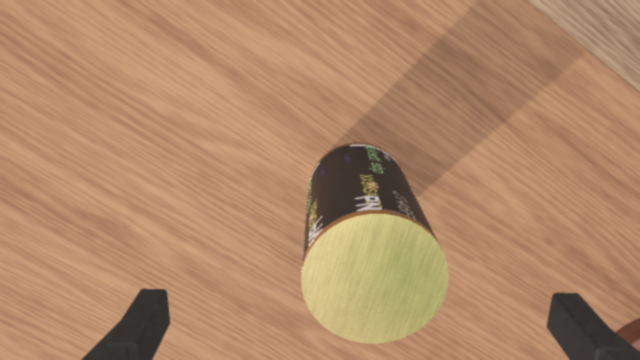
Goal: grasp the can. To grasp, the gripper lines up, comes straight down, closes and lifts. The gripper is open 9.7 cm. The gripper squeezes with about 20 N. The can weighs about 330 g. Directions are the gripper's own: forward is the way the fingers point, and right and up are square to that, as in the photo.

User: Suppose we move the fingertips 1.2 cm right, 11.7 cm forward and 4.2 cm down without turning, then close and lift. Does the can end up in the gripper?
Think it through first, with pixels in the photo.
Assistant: Open fingertips: (267, 248) and (458, 250)
Their height above the table: 9.1 cm
Way in: clear.
The fingers overlap it by 3.1 cm from their tips.
Width at the pads: 6.5 cm
Once gripped, the pads press on it head-on.
Weight: about 330 g
Center of mass: (363, 226), 0.1 cm horizontally from the middle of where it's gripped
The pads can hold that.
Answer: Yes
